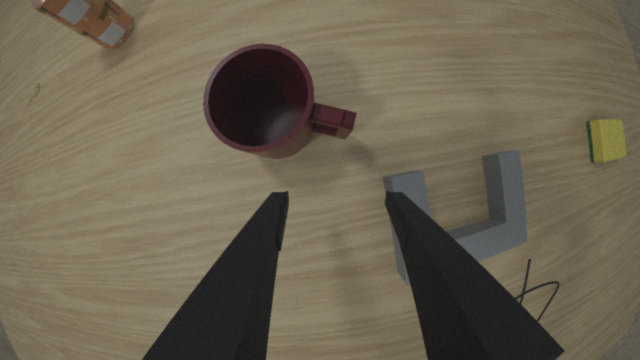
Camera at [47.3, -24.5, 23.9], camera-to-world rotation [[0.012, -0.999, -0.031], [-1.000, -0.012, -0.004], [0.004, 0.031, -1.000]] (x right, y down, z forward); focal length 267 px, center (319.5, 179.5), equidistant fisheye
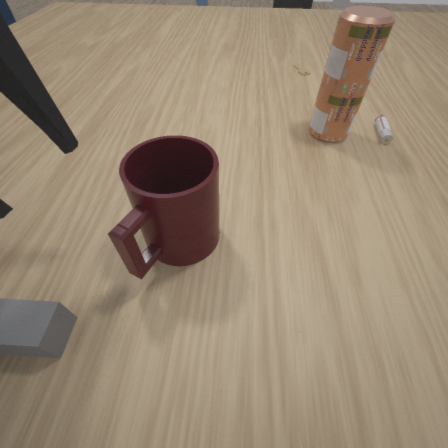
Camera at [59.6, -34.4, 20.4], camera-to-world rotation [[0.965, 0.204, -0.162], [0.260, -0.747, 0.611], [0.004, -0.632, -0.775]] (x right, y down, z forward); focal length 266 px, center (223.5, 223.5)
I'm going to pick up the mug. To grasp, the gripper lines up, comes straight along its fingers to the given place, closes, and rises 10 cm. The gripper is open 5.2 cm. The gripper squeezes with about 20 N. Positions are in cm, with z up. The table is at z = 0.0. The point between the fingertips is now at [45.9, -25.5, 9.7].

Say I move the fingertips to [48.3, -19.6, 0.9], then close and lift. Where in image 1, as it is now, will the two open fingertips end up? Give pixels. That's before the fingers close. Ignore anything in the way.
[235, 159] and [292, 158]

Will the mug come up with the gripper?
No.

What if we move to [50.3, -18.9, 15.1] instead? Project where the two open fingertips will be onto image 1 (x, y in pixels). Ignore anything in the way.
[122, 97] and [235, 83]

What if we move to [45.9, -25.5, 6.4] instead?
[294, 192] and [372, 192]

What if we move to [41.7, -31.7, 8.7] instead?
[393, 264] and [466, 257]

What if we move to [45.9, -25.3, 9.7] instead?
[286, 197] and [382, 197]
